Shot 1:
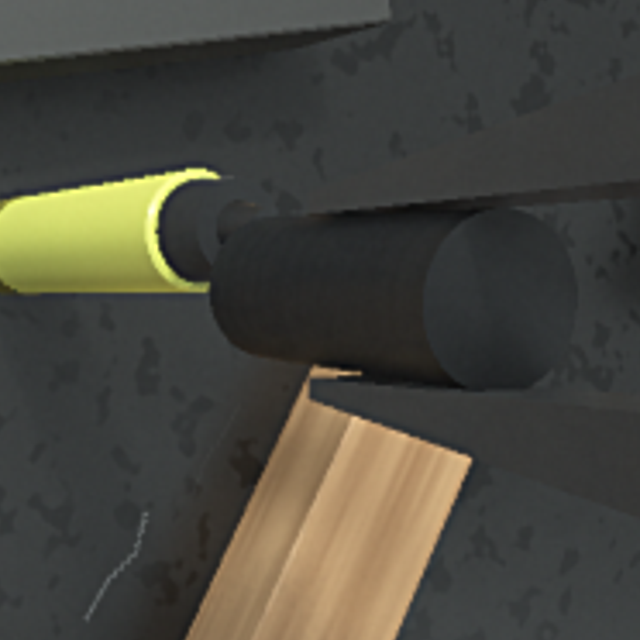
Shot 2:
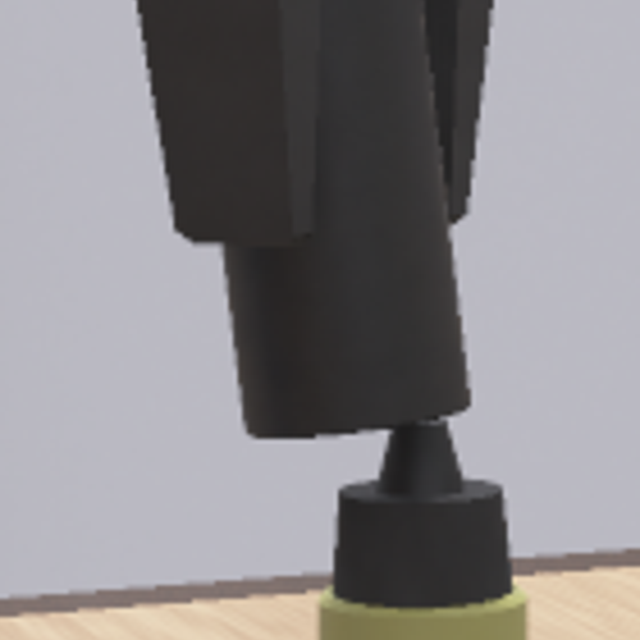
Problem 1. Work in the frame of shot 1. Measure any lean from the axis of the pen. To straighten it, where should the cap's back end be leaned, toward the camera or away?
It should be leaned away from the camera.
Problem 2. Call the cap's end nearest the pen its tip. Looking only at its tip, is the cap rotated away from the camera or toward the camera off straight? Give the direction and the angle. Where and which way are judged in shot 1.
Away from the camera, 6°
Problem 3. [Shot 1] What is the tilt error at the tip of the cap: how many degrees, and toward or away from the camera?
6° away from the camera
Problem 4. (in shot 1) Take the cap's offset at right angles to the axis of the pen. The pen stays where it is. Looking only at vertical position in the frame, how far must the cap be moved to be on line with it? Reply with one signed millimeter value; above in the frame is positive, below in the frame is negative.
+8.3 mm
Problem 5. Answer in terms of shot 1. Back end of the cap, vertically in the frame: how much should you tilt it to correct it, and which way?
2°, up
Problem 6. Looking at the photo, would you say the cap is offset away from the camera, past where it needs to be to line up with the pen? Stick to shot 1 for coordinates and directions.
No
